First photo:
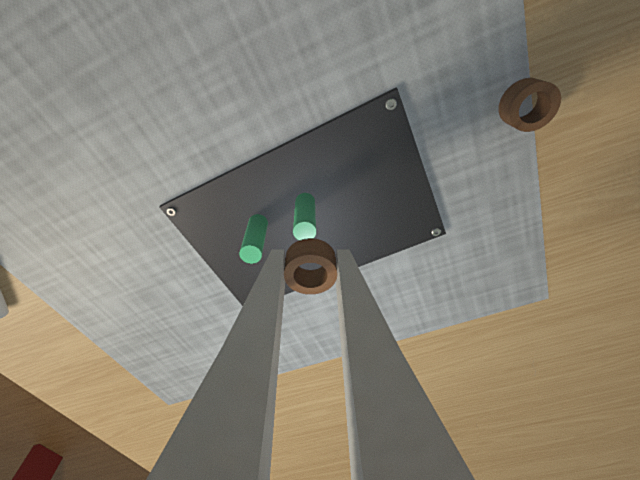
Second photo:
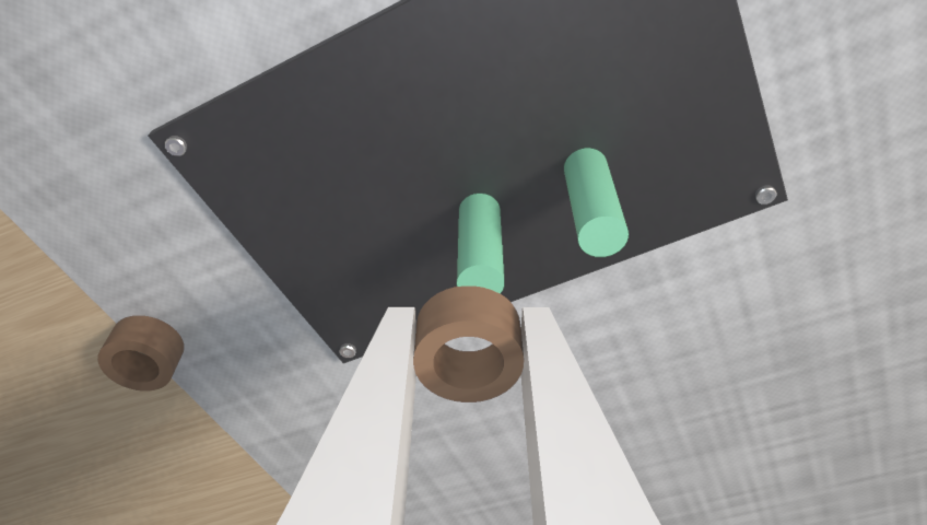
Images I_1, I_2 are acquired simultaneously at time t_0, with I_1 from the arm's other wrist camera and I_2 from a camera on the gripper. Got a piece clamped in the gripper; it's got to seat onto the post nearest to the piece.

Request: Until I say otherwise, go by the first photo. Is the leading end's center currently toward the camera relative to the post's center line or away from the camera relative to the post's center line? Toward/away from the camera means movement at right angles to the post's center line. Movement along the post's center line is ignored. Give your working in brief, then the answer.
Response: The first photo: leading end at (310, 257), post at (304, 231)
The second photo: leading end at (468, 326), post at (480, 283)
Let g be the gap along the axis, d the offset away from the first photo's camera, and s the offset to the right in the first photo
s ≈ 2.9 mm
In the first photo it looks 12.1 mm out along the axis: 0.54 g + 0.84 d - 0.01 s = 12.1
In the second photo it looks 9.7 mm out along the axis: 0.63 g - 0.77 d - 0.02 s = 9.7
Solving: g = 18.6 mm, d = 2.5 mm
So: Away
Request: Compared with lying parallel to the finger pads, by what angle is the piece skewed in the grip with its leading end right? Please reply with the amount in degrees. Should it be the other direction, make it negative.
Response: 0
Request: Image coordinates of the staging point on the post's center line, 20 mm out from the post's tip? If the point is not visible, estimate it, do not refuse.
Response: (304, 255)
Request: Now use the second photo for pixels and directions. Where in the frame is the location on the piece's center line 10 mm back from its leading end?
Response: (468, 356)
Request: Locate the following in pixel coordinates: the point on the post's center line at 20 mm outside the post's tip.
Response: (481, 339)
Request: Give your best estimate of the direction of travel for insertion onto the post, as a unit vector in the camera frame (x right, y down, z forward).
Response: [0.00, -0.61, 0.79]
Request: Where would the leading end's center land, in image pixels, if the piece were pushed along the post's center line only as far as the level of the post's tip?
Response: (468, 275)
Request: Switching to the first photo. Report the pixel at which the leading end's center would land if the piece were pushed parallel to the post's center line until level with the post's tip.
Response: (310, 235)
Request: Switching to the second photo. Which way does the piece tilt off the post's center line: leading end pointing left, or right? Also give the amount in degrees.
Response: 0°
